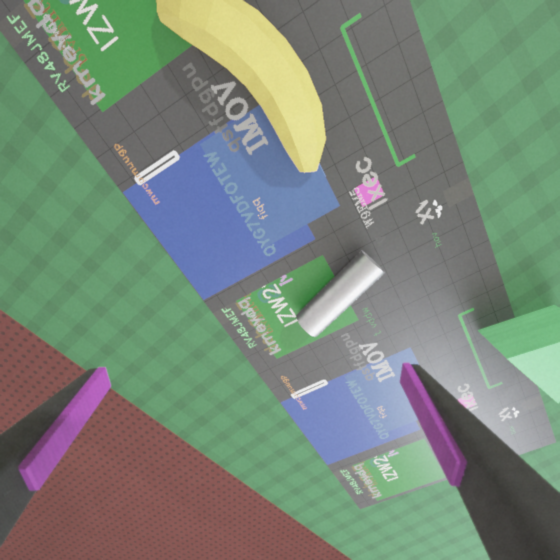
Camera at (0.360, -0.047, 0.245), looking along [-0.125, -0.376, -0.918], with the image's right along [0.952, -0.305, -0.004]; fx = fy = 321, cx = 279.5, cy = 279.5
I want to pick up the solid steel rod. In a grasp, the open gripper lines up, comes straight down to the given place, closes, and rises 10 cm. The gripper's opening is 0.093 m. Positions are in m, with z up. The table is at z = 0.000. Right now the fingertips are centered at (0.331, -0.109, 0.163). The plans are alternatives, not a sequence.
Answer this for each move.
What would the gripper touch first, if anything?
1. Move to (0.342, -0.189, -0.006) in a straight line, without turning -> The table
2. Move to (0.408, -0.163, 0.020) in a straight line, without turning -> Nothing
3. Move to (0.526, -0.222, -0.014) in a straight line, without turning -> The table
